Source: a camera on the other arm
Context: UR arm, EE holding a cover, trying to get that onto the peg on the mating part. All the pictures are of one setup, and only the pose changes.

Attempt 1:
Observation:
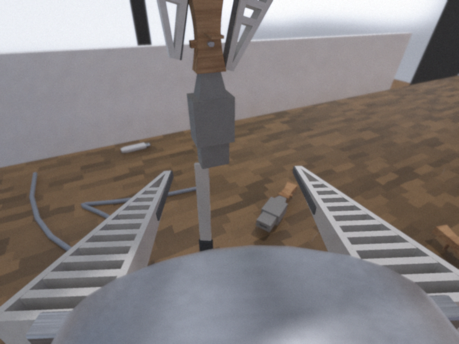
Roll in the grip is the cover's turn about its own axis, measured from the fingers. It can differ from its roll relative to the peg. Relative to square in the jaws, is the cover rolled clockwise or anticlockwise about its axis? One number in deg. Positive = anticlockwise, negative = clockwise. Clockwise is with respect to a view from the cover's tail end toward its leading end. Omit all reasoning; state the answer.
0
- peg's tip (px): (201,163)
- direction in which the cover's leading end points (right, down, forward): [0.00, 0.82, 0.58]
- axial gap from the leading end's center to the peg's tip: 0.4 mm

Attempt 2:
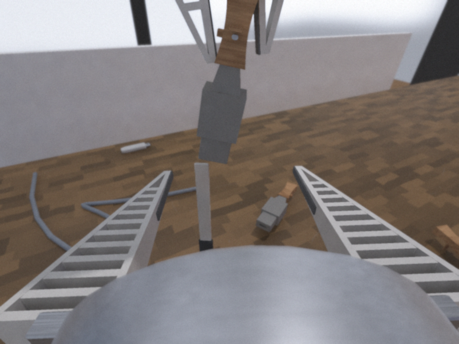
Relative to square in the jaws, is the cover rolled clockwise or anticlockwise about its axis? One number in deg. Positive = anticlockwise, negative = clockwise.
-15
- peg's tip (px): (201,163)
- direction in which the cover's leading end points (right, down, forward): [-0.19, 0.79, 0.58]
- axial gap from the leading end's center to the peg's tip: 4.0 mm

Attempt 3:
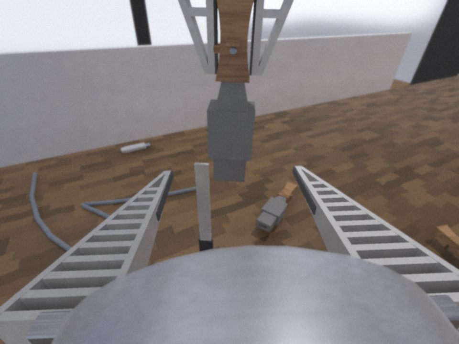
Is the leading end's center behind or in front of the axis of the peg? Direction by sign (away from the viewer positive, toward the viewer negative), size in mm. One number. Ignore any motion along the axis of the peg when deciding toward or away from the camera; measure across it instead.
-12.2
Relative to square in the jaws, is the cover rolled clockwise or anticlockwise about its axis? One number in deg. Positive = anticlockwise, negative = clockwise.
0
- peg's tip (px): (201,163)
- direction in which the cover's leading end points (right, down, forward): [-0.03, 0.81, 0.59]
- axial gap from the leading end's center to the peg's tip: 0.2 mm

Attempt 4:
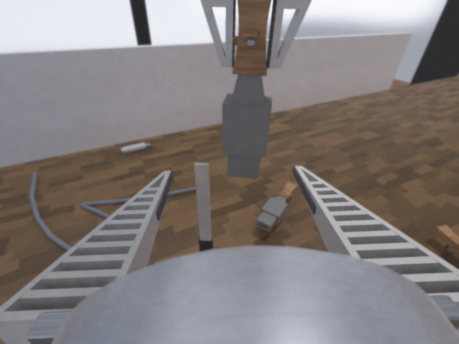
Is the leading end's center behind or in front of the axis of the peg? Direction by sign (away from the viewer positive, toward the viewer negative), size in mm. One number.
-12.4
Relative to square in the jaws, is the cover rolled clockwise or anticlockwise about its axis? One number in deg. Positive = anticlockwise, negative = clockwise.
-6
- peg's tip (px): (201,163)
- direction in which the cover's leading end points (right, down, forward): [-0.02, 0.81, 0.58]
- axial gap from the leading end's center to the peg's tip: 2.8 mm

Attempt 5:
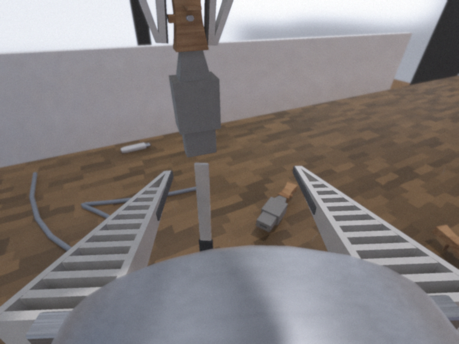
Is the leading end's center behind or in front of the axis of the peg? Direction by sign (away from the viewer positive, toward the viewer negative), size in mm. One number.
-1.9
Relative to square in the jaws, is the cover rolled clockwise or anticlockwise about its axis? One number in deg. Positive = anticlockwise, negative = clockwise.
0
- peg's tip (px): (201,163)
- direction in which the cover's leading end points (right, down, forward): [0.01, 0.80, 0.59]
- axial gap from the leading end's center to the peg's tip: 8.9 mm

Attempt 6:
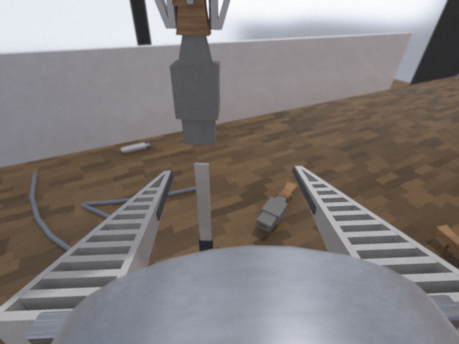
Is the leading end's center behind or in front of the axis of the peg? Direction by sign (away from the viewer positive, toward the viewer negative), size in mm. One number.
0.0
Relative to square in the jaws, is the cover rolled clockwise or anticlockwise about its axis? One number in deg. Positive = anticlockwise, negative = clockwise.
0
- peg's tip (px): (201,163)
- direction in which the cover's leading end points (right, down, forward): [-0.02, 0.81, 0.58]
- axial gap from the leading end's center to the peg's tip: 13.7 mm

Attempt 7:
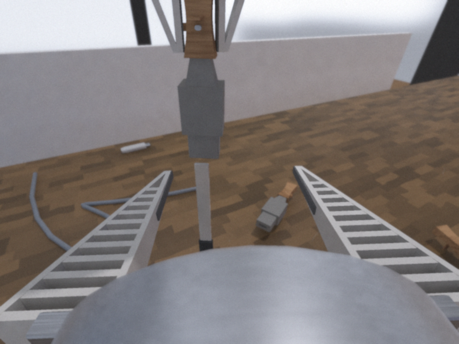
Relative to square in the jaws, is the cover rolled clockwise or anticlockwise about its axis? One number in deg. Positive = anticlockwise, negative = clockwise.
-15
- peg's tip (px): (201,163)
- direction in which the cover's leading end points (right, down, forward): [-0.02, 0.82, 0.57]
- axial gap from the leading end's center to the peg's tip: 5.7 mm

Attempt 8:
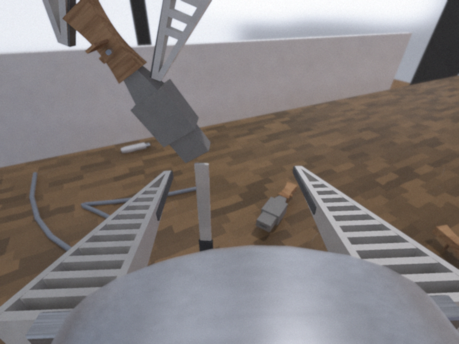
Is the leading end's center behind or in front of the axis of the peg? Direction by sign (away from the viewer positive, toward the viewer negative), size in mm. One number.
0.3
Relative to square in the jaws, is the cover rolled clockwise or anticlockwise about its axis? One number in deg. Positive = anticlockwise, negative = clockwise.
2
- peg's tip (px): (201,163)
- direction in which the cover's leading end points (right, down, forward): [0.53, 0.69, 0.49]
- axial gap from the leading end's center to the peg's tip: 6.4 mm
